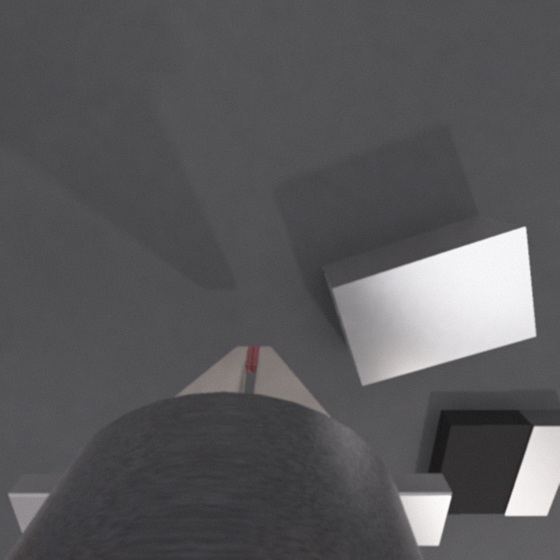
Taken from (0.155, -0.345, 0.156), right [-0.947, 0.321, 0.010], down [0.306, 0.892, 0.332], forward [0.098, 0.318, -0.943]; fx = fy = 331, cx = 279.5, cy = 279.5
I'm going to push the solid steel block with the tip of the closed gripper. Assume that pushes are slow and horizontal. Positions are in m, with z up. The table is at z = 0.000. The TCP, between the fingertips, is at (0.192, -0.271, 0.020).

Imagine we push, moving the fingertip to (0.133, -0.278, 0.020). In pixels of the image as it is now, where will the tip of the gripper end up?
(373, 297)

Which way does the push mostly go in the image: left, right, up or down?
right

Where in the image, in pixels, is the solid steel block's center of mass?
(421, 298)

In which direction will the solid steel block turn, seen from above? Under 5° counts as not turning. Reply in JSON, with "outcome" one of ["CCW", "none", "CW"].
{"outcome": "CW"}
